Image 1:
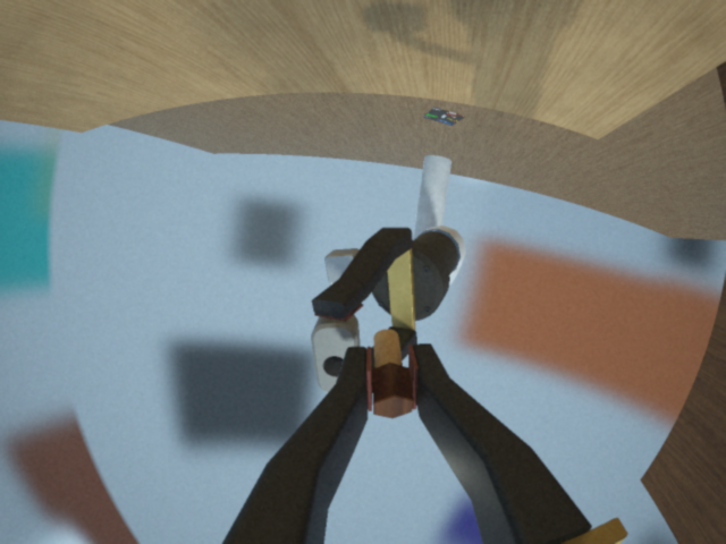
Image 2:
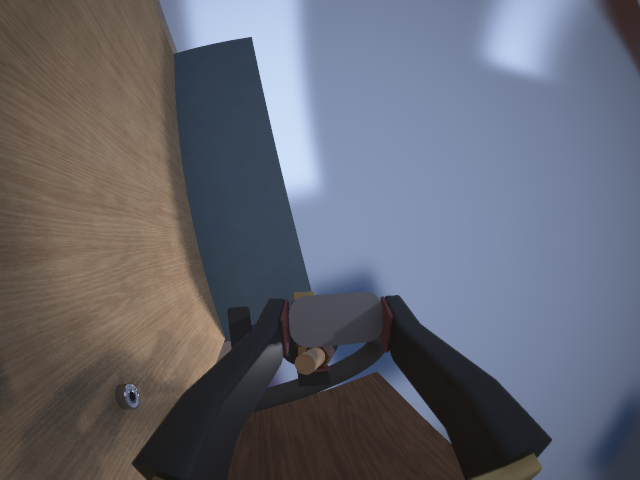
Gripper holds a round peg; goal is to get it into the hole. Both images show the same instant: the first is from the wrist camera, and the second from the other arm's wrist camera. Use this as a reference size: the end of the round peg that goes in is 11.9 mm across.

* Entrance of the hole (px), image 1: (335, 366)
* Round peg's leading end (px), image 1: (385, 338)
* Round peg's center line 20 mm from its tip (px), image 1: (389, 370)
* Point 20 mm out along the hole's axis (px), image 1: (330, 388)
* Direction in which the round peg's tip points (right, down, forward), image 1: [-0.02, -0.54, 0.84]
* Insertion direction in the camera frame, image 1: [0.03, -0.23, 0.97]
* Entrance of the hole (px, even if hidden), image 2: (336, 315)
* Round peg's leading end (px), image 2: (304, 364)
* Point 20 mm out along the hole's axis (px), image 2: (331, 313)
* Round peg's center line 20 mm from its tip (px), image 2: (314, 357)
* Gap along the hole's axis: 5 mm
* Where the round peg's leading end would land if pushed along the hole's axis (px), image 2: (305, 366)
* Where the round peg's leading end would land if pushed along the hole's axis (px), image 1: (385, 333)

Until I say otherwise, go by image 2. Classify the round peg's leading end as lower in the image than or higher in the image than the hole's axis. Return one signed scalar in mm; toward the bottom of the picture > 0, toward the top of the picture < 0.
28

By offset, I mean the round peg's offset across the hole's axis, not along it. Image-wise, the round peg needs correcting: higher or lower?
Higher

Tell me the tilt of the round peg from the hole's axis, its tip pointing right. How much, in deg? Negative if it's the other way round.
-19.1

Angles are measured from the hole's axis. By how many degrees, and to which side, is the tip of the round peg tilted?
19.1° to the left

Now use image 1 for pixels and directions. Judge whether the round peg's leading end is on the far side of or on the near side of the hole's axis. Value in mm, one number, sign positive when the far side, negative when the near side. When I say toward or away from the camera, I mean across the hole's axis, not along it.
-22

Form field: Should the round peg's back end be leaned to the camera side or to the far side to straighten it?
The back end should be leaned 18.7° to the camera side.

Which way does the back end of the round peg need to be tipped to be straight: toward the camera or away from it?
The back end needs to be tipped toward the camera.
